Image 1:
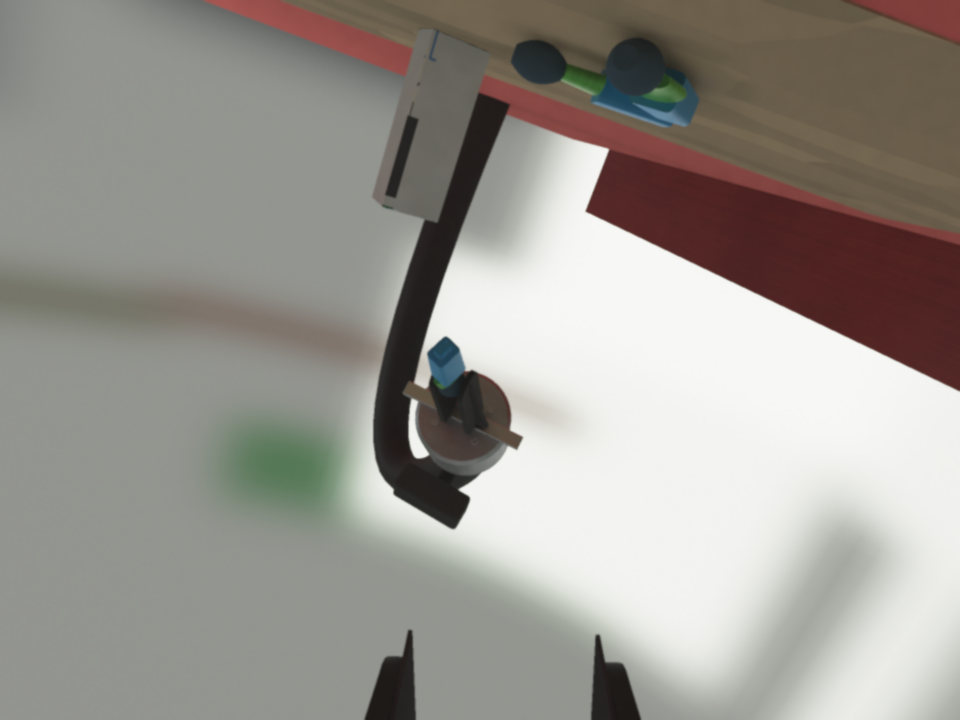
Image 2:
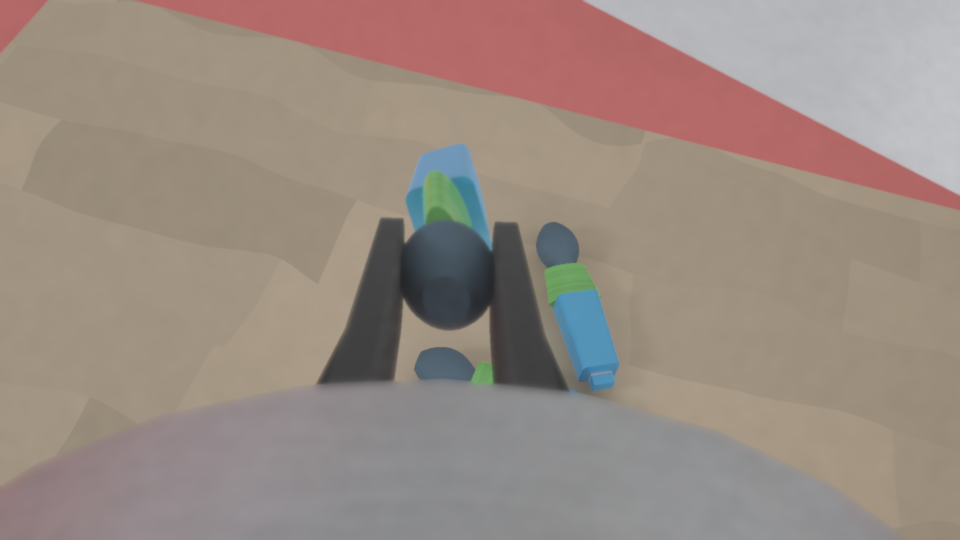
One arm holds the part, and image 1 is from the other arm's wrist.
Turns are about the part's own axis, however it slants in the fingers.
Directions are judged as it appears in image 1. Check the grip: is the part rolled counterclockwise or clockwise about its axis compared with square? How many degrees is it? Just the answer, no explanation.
18° clockwise
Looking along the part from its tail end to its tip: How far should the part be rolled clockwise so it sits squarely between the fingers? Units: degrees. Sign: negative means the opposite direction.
18
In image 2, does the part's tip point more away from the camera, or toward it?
away
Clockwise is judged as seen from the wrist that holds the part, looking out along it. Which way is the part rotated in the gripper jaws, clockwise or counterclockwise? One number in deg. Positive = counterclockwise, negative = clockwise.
18
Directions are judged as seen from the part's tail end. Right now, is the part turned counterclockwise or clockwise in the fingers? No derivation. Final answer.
counterclockwise
